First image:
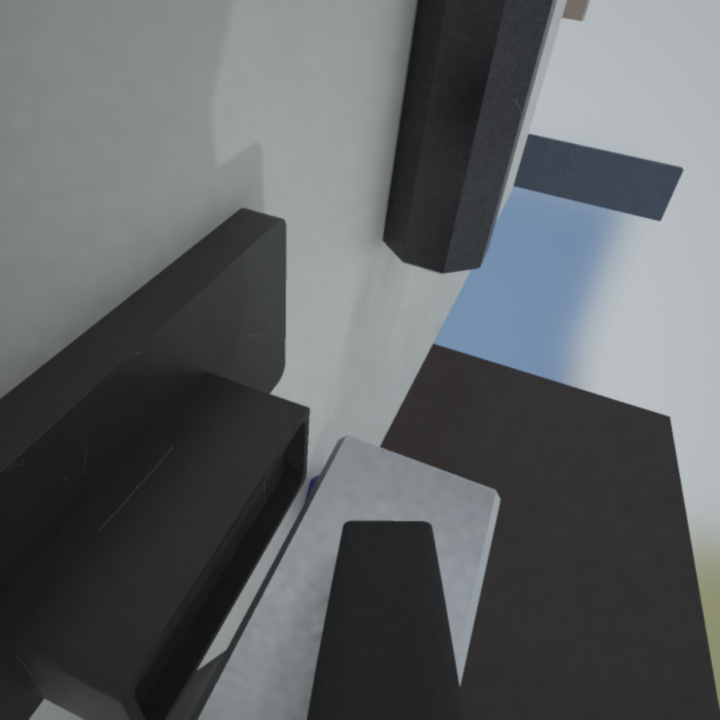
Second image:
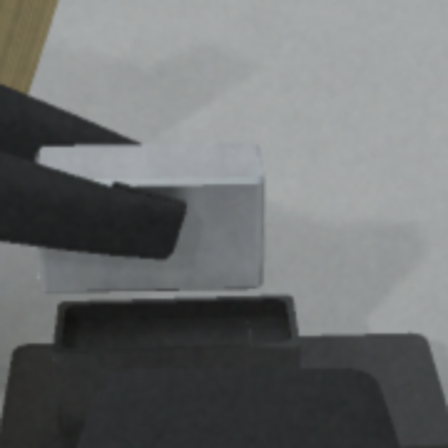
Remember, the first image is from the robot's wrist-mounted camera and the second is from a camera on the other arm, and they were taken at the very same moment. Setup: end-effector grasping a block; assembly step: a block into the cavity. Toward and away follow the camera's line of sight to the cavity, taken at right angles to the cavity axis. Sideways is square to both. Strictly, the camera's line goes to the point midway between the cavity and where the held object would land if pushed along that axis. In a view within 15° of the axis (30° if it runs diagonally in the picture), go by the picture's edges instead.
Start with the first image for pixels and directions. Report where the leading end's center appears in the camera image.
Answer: (274, 584)
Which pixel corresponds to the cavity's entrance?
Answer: (239, 557)
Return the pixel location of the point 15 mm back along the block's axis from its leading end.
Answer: (386, 632)
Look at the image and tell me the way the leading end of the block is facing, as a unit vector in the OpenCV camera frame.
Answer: [-0.93, -0.32, 0.18]
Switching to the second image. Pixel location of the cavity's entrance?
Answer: (175, 323)
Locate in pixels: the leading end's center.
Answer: (151, 272)
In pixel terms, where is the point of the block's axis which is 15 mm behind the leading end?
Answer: (149, 203)
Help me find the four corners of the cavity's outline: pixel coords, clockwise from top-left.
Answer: (65, 305), (286, 298), (292, 342), (60, 349)
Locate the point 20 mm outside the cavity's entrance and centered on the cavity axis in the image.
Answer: (172, 230)
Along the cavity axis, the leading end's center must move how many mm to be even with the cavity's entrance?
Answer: 7.9 mm
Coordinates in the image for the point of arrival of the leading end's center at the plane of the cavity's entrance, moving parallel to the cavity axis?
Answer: (153, 307)
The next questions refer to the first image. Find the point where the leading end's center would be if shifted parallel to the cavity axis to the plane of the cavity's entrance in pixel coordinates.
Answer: (219, 560)
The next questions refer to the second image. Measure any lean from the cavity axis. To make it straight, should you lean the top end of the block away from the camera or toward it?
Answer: away
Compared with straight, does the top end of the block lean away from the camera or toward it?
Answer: toward
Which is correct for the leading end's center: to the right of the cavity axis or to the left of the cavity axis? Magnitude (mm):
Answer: 4.2 mm left
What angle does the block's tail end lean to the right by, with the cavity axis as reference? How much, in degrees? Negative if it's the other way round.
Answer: 0.7
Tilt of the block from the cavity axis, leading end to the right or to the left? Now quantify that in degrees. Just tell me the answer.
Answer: 0.7 degrees left
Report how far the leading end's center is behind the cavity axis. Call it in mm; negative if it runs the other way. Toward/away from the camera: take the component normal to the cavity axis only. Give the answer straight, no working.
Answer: 6.3
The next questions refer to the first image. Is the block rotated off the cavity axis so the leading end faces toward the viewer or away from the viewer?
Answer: Toward
